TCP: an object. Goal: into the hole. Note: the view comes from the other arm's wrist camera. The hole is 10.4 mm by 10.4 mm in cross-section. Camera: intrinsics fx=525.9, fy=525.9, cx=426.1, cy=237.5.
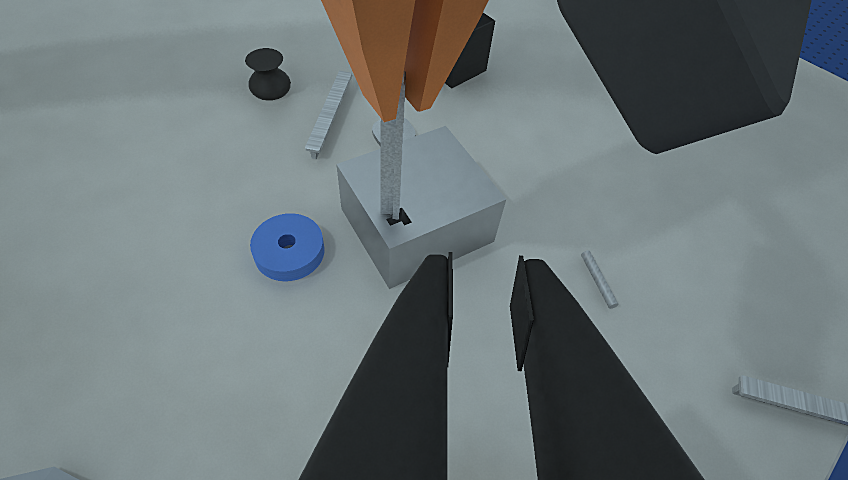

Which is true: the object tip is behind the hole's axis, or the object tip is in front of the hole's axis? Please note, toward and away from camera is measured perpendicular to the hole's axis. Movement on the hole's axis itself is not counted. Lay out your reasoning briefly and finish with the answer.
Tip at [389, 212], hole at [397, 218]
Gap along the axis ≈ 0.4 mm
Pushed straight in, it lands at [389, 213]
Its miss has a component of 5.5 px away from the viewer
Scale that way ≈ 1.61 px/mm
Offset = 5.5 / 1.61 = 3.4 mm
=> behind

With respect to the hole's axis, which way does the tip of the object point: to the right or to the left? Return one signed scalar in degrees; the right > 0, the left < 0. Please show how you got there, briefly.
Tip at [389, 212]
50 mm back along its center line: [391, 133]
If it were straight, that would be at [390, 137]
The difference has a component of 1.5 px to the right
At about 2.42 px/mm, that's 1.5 / 2.42 = 0.6 mm
Its top leans asin(0.6 / 50) = 1° that way, so its tip points to the left
=> -1

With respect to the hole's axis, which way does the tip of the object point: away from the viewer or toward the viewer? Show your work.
If it were straight, the object would be seen about 38° from end-on
It's seen about 41° from end-on
Its top leans 41 - 38 = 3° away from the viewer, so its tip points toward the viewer
=> toward

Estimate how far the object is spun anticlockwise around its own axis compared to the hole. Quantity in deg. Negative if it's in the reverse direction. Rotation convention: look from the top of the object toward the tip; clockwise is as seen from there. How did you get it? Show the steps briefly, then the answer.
Across its tip, its midline runs from [381, 211] to [398, 213]
Matched to the hole, that would run from [382, 215] to [397, 209]
So it's rolled about 31° clockwise
=> -31
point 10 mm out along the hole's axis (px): [397, 205]
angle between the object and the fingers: 0 degrees
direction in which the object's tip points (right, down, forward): [-0.07, 0.62, 0.78]
